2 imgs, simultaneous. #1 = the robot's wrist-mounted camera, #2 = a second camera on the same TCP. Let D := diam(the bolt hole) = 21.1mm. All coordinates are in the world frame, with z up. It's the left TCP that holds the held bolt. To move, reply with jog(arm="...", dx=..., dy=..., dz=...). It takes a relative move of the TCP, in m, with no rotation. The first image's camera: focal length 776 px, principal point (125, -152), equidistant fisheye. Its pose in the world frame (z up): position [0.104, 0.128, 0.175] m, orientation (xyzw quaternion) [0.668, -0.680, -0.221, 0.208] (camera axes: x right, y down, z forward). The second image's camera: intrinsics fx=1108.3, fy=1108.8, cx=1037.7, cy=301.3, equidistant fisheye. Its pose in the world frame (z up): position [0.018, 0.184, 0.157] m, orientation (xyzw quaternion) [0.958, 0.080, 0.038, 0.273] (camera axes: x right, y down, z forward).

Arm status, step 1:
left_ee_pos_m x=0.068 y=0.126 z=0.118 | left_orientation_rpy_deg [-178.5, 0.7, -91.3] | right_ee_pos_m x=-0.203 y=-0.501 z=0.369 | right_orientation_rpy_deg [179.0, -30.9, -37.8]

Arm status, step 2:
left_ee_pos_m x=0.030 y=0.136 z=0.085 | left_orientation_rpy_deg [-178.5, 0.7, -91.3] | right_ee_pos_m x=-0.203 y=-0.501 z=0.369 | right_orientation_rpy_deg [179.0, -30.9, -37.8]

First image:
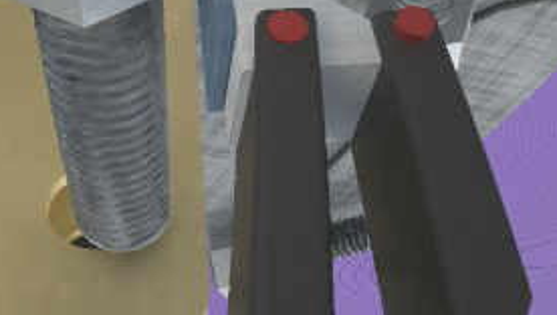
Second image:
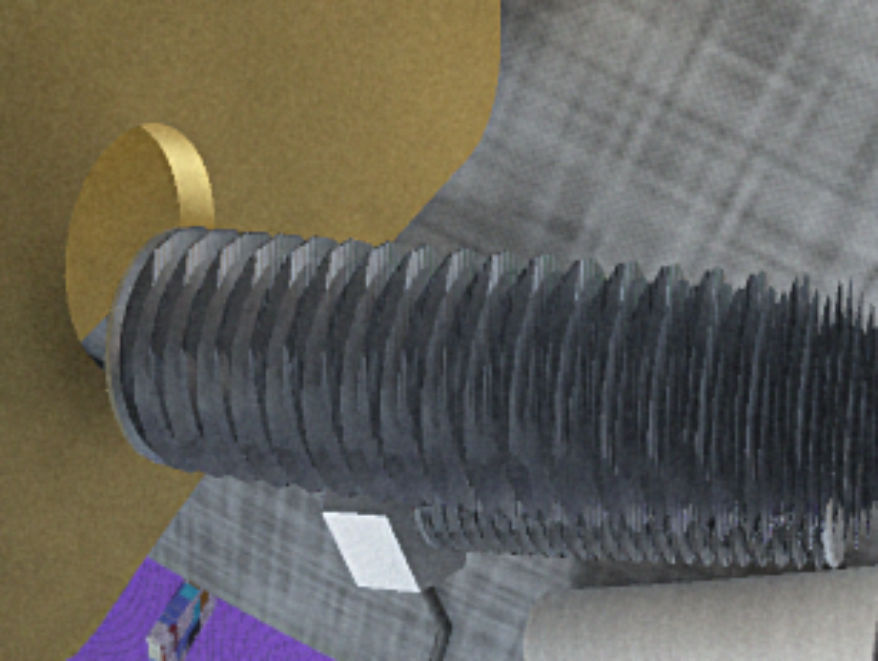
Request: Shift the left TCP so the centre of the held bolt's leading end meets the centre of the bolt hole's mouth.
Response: jog(arm="left", dx=-0.004, dy=0.006, dz=-0.004)

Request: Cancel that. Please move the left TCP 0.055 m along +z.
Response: jog(arm="left", dx=0.000, dy=0.000, dz=0.055)
